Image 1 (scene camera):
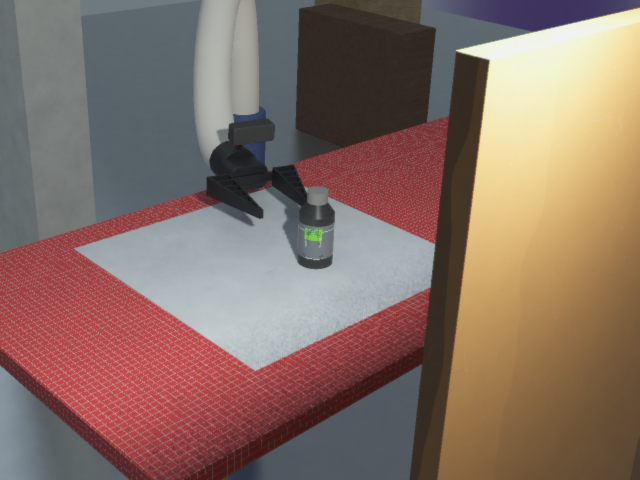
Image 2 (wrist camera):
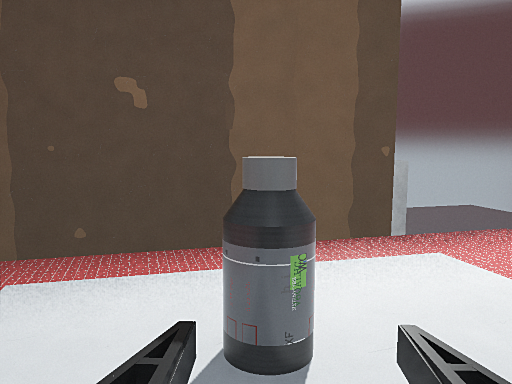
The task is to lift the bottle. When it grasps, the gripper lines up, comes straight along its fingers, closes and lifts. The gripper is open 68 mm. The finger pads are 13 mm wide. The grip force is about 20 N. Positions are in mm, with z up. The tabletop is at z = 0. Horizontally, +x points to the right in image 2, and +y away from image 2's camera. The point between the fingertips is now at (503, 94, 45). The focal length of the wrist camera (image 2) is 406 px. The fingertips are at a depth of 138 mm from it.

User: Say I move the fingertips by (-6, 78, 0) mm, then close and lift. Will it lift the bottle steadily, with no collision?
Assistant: Yes.
